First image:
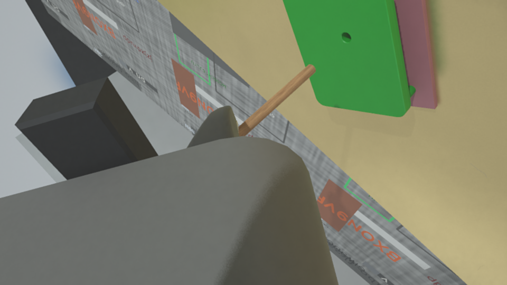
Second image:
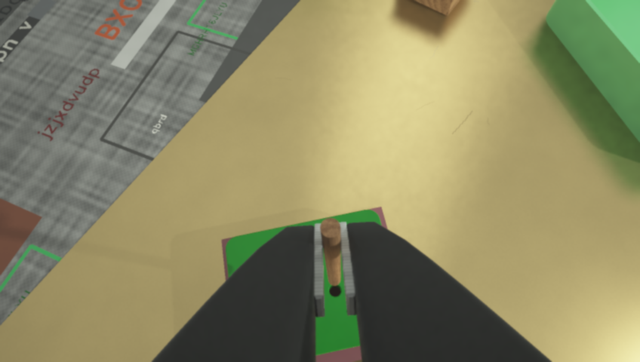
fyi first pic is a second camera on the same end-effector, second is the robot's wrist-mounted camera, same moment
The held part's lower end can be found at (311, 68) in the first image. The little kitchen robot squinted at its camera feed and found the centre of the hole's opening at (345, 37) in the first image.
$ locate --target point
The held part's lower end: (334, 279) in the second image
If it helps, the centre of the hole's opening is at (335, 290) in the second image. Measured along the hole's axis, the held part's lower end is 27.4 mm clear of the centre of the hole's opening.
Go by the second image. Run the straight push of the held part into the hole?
Yes. It's lined up and straight, so push it straight in.
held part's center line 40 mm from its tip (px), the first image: (250, 123)
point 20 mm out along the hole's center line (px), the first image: (321, 59)
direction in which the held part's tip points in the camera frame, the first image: [0.67, -0.62, 0.41]
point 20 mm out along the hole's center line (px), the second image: (334, 282)
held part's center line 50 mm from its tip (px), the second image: (331, 243)
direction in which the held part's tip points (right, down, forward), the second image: [0.05, 0.41, 0.91]
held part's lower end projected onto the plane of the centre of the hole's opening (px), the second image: (335, 290)
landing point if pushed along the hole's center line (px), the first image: (346, 37)
